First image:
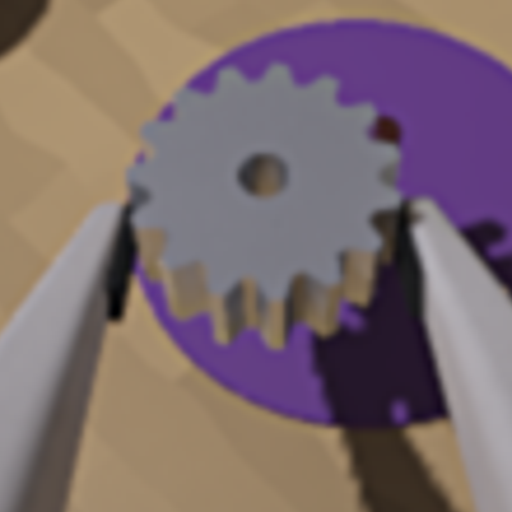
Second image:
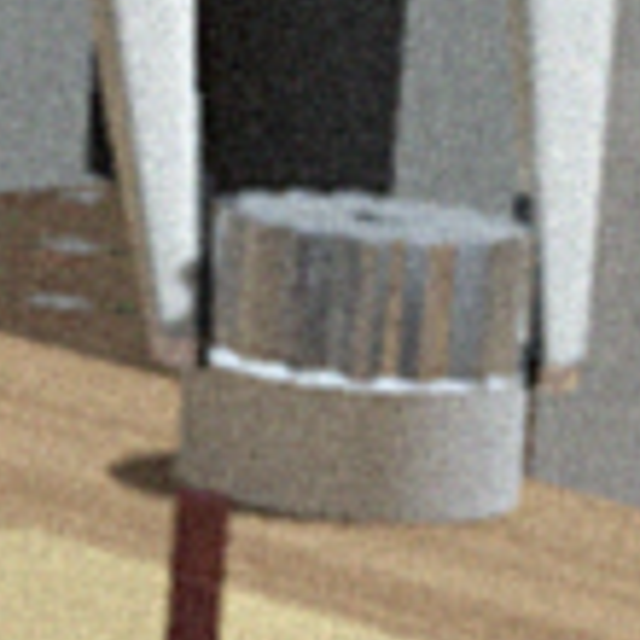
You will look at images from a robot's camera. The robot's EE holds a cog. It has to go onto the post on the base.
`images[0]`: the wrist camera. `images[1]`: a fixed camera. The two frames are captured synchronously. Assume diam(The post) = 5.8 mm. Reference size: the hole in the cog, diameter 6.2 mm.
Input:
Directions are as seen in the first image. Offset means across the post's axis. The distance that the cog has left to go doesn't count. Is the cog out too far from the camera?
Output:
No

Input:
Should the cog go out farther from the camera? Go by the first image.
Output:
Yes

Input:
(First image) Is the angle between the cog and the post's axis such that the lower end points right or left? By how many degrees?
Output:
0°
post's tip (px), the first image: [382, 130]
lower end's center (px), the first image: [265, 232]
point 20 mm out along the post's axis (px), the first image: [393, 48]
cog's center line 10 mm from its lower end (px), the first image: [264, 194]
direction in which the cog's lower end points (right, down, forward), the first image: [0.00, 0.66, 0.75]
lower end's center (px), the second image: [365, 357]
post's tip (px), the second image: [203, 494]
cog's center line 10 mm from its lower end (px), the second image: [372, 261]
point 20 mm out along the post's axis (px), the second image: [218, 296]
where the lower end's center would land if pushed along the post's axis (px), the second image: [356, 460]
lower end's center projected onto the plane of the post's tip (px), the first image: [266, 269]
